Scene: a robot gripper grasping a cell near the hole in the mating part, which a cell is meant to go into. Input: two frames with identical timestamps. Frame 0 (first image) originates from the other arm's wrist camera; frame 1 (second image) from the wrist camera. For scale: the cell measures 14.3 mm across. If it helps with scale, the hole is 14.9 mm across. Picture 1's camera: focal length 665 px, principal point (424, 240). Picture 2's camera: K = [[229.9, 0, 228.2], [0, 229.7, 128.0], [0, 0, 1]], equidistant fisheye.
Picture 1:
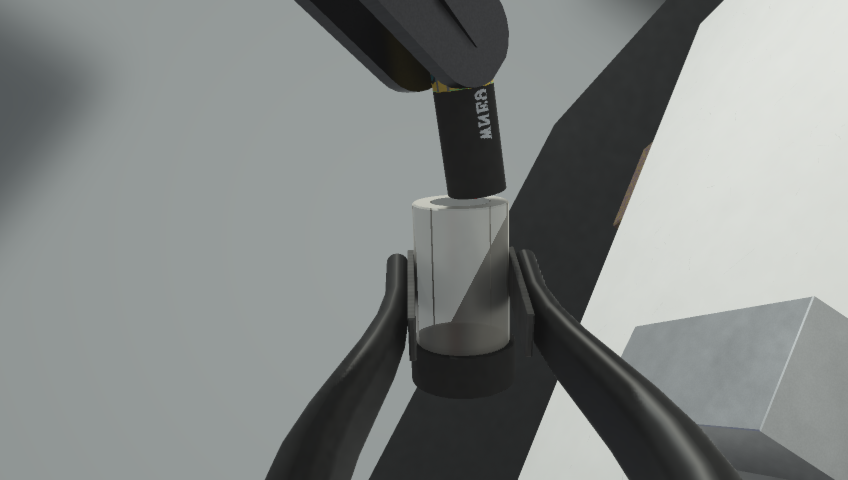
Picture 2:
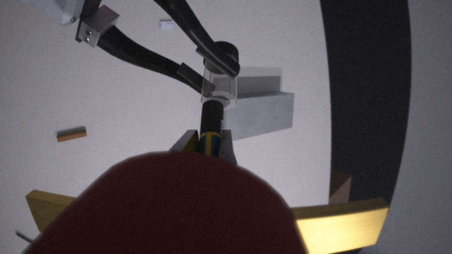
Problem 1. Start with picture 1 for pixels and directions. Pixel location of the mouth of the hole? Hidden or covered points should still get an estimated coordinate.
(460, 201)
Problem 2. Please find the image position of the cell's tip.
(477, 192)
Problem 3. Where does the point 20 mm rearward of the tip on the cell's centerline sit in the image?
(466, 110)
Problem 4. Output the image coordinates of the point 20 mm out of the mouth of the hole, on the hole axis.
(458, 118)
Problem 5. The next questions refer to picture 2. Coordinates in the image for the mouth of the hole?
(218, 102)
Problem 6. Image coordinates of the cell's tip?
(212, 106)
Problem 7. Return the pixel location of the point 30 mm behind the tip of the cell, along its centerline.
(210, 145)
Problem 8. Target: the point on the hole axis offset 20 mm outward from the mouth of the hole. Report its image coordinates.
(217, 128)
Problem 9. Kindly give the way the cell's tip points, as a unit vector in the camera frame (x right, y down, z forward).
[0.00, -0.81, 0.59]
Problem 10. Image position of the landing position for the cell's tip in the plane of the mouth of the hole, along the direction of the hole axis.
(213, 103)
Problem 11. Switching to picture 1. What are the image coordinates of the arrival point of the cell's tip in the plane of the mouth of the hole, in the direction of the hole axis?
(477, 201)
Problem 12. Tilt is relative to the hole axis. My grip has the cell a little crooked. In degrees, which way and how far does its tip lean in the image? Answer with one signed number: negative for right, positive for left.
-7°
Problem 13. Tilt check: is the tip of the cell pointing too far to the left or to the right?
right
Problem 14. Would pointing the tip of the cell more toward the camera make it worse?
No
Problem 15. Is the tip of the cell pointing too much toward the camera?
No
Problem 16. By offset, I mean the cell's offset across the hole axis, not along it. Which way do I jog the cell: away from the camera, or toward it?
away
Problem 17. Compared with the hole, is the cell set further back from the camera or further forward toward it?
Further forward
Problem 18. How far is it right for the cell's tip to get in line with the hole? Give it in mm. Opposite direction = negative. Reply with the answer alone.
-4.2
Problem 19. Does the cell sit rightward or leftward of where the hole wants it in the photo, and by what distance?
Rightward, 4.2 mm
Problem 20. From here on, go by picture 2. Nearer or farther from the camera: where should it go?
nearer
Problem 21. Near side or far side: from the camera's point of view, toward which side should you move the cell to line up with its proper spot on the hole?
Near side
